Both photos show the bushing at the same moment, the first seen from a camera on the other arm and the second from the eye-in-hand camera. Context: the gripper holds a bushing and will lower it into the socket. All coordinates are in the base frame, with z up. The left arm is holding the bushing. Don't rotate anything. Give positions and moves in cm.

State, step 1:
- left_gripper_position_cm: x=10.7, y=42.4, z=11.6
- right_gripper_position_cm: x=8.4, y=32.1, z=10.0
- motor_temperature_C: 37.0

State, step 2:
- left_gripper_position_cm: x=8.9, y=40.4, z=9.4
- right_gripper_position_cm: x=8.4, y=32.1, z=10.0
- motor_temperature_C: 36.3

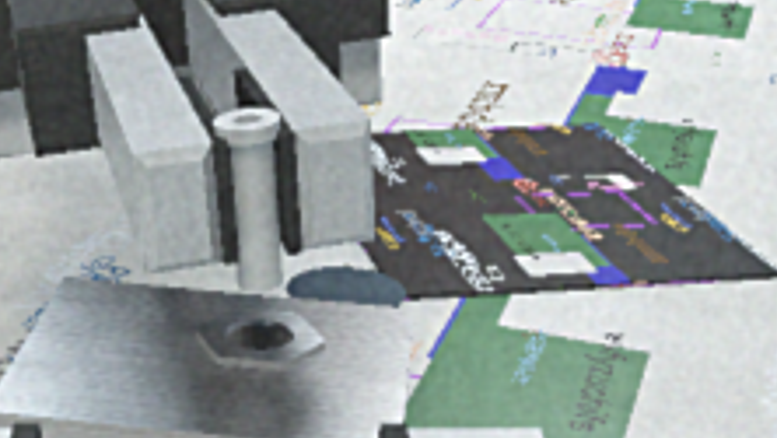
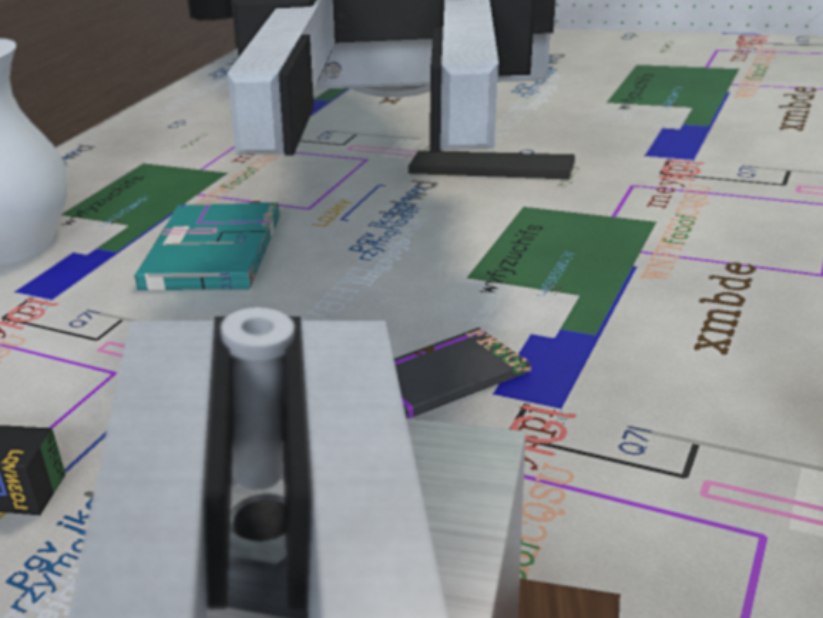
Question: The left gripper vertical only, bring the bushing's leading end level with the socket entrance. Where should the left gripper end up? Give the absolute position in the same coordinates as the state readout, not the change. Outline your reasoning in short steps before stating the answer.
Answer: Now at x=8.9, y=40.4, z=9.4
Move by x=0.0, y=0.0, z=-0.8
x: 8.9 + 0.0 = 8.9
y: 40.4 + 0.0 = 40.4
z: 9.4 - 0.8 = 8.6
Answer: x=8.9, y=40.4, z=8.6
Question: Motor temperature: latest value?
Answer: 36.3 C
